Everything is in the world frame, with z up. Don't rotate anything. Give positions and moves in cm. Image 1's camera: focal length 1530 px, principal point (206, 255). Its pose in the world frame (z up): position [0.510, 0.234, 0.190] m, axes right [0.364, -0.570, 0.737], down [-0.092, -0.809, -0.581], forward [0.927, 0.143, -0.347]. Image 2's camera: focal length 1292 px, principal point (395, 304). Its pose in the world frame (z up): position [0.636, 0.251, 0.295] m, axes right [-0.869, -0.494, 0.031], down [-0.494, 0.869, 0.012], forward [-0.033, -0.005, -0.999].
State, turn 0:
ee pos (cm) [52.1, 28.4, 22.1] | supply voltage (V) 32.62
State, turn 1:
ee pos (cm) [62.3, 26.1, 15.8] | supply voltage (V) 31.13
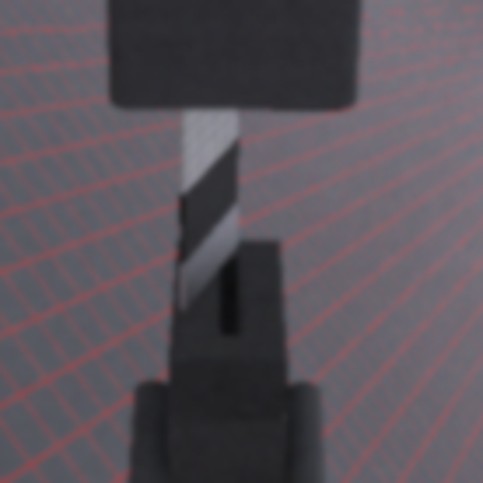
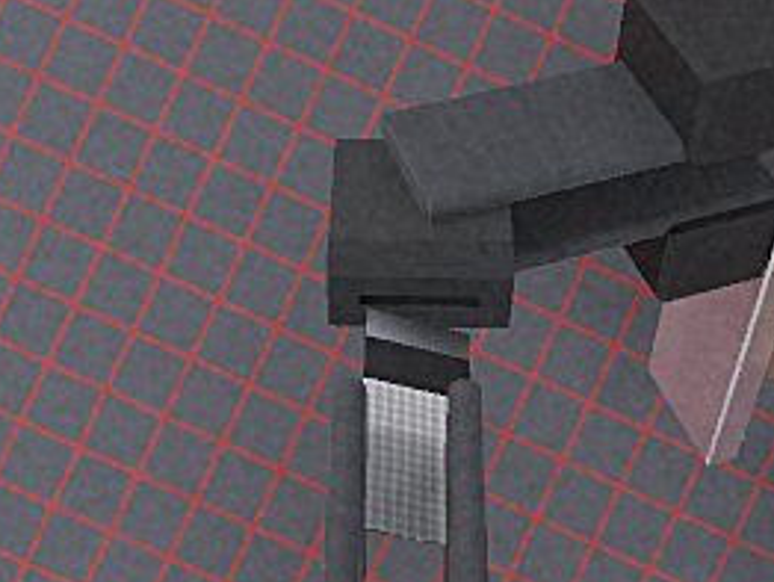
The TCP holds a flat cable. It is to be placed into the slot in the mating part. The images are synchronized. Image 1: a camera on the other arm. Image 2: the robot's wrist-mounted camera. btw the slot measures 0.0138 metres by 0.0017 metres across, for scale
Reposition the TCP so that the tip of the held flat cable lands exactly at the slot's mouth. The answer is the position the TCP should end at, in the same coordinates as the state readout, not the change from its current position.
[62.4, 25.9, 15.8]
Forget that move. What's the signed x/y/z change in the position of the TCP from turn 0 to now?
[10.2, -2.3, -6.3]
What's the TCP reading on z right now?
15.8
